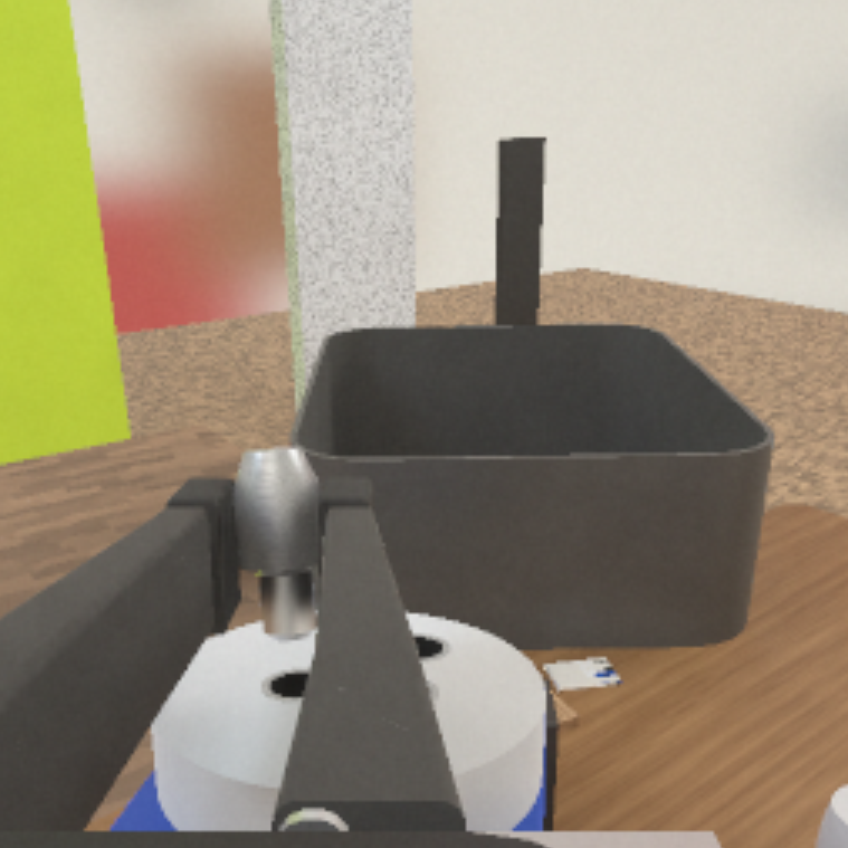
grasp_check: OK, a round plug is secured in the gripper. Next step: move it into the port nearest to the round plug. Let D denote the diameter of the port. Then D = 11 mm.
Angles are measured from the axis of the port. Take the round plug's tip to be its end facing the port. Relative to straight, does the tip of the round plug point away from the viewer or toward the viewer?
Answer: toward
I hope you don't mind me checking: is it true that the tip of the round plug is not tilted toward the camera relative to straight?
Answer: No
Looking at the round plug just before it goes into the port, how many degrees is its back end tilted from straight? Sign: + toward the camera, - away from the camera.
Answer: -10°
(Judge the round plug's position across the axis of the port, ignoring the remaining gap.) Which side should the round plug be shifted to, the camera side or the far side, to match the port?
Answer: The far side, 4.5 mm.
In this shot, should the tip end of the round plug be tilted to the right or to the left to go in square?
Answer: It should be tilted to the left.
